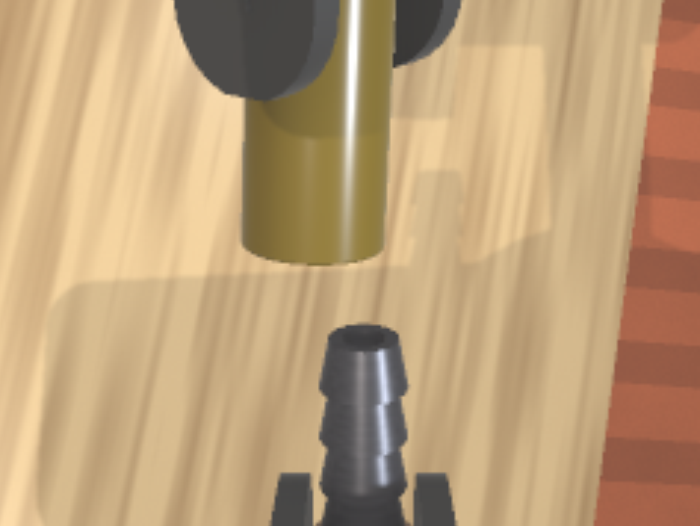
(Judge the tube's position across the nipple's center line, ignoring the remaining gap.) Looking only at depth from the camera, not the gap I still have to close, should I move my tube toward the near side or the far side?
Toward the near side.
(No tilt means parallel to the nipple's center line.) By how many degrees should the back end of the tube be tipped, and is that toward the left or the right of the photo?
2°, toward the left.
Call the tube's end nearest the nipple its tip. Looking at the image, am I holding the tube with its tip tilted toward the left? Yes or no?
Yes
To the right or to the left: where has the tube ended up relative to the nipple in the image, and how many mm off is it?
To the left, 5 mm
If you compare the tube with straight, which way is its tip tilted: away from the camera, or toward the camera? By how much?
Toward the camera, 3 degrees
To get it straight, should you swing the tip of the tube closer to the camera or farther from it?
farther
